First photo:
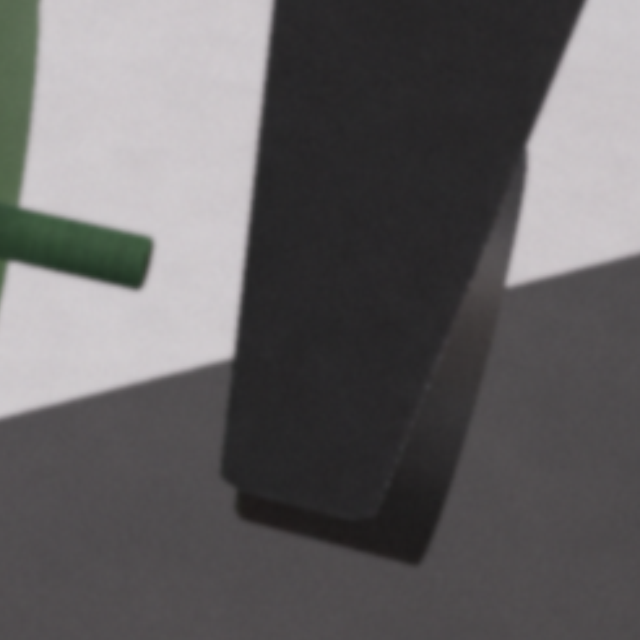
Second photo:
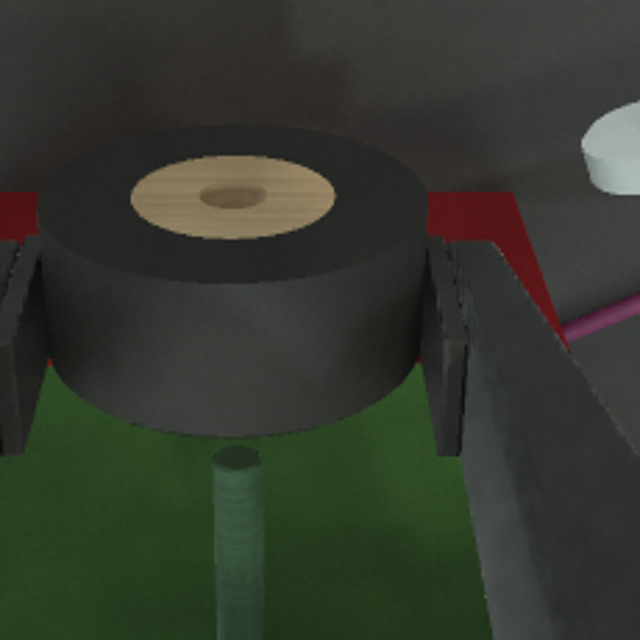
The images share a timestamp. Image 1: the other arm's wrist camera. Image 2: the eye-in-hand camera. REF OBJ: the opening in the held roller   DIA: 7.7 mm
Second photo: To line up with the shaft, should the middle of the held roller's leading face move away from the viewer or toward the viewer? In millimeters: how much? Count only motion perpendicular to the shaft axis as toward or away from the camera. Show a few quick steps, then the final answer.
The second photo: leading end at (235, 340), shaft at (237, 457)
The first photo: leading end at (284, 316), shaft at (148, 264)
Let g be the gap along the axis, d the offset away from the second photo's camera, and s the offset to the right in the second photo
s ≈ -0.1 mm
In the second photo it looks 13.7 mm out along the axis: 0.83 g + 0.56 d = 13.7
In the first photo it looks 2.0 mm across the axis (down is positive): 0.85 d + 0.52 s = 2.0
Solving: g = 14.9 mm, d = 2.4 mm
Final answer: 2.4 mm toward
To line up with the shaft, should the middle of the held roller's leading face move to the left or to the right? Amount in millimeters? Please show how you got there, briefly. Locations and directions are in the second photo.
Leading end at (235, 340), shaft at (237, 457)
Gap along the axis ≈ 14.9 mm
Pushed straight on, it lands at (236, 446)
Its miss has a component of 0.5 px to the left
Scale that way ≈ 8.19 px/mm
Offset = 0.5 / 8.19 = 0.1 mm
Final answer: 0.1 mm right
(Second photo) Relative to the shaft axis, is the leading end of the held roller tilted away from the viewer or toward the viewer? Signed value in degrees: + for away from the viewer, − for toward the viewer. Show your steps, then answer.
Leading end at (235, 340)
10 mm back along its center line: (234, 264)
If it were straight, that would be at (234, 264)
The difference has a component of 0.0 px away from the viewer
At about 3.91 px/mm, that's 0.0 / 3.91 = 0.0 mm
Its back end leans asin(0.0 / 10) = 0° that way
Final answer: 0
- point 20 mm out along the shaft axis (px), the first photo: (338, 308)
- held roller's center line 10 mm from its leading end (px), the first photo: (381, 338)
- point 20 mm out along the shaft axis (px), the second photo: (235, 312)
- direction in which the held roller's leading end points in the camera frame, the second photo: [0.00, 0.88, 0.48]
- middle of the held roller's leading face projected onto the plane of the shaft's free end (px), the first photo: (144, 283)
